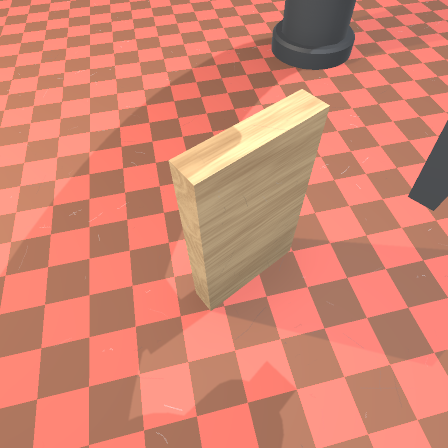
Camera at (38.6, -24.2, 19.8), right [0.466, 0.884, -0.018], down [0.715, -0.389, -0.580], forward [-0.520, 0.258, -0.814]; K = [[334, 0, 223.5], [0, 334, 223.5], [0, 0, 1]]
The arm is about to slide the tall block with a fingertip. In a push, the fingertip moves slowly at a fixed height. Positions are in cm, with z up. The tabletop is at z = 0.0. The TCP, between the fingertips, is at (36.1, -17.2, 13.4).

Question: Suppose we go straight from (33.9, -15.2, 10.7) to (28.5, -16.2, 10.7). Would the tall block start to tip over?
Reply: Yes
